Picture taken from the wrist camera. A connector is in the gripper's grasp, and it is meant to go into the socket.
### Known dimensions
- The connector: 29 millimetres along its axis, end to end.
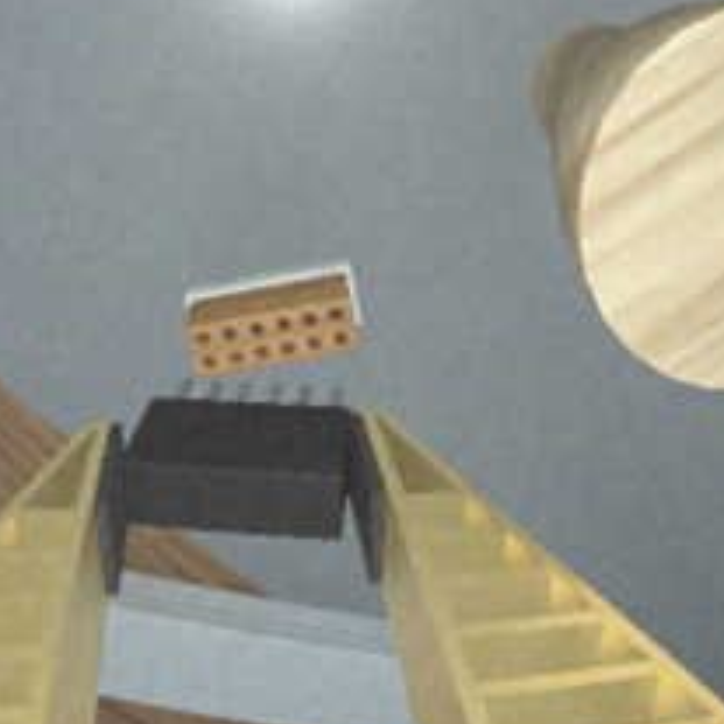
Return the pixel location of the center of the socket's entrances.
(272, 339)
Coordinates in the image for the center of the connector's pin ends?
(262, 400)
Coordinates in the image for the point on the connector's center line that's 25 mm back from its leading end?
(235, 485)
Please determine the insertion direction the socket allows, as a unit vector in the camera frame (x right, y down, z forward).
[-0.04, -0.46, 0.89]
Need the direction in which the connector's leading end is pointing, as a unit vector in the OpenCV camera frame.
[0.09, -0.45, 0.89]
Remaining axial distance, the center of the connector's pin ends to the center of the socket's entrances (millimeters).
21.1 mm
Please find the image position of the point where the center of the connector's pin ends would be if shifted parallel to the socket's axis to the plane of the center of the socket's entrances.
(265, 344)
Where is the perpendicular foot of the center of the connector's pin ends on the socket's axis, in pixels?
(269, 394)
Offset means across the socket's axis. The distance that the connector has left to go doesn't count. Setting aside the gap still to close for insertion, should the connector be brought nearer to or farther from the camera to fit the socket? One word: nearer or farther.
nearer
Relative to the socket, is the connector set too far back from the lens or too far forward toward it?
Too far back from the lens, 1.2 mm.
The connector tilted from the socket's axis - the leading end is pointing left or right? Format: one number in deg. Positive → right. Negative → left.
7
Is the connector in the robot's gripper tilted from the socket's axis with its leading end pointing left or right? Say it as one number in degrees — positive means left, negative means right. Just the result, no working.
-7
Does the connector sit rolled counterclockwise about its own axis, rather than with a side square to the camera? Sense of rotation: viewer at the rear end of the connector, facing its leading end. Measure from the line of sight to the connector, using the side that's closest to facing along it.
yes
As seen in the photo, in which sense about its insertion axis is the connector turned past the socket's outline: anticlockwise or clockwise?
clockwise
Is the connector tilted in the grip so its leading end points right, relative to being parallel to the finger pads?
yes
